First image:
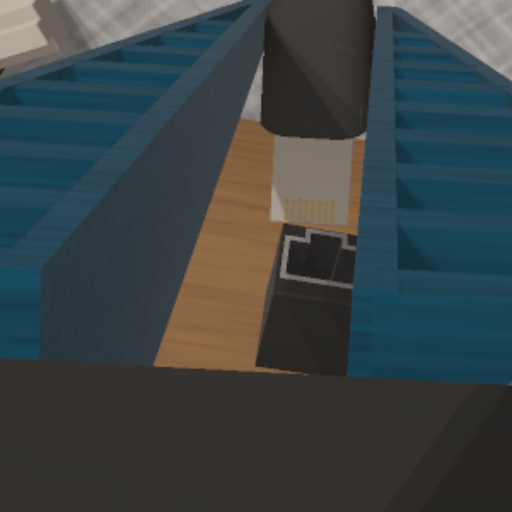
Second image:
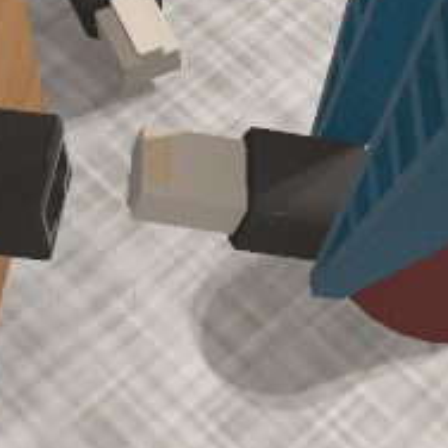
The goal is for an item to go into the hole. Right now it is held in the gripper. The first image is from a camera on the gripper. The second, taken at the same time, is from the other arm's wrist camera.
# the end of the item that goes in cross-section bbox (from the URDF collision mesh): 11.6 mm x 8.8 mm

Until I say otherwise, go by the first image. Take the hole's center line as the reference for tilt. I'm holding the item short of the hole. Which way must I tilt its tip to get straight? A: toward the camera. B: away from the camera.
B

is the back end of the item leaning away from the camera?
yes

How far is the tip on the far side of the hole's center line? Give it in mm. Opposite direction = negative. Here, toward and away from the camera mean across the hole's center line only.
-1

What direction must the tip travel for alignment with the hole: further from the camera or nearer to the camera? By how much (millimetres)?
1 mm further

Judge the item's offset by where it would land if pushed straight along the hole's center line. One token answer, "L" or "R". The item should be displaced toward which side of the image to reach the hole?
R

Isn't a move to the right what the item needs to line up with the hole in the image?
Yes

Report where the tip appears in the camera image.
(310, 213)

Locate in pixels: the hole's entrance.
(324, 262)

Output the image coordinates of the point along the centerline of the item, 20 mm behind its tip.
(317, 90)

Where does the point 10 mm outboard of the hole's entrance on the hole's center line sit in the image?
(336, 217)

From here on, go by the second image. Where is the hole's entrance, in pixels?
(56, 189)

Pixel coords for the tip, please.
(136, 171)

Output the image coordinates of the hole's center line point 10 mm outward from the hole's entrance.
(128, 198)

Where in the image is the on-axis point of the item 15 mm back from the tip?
(240, 187)

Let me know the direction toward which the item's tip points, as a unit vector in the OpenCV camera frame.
[-0.96, -0.15, -0.25]

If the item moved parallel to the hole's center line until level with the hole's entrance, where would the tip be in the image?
(62, 162)

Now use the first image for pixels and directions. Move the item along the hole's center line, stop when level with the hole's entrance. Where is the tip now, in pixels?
(298, 260)

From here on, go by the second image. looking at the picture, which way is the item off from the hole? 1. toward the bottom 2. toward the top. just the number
2
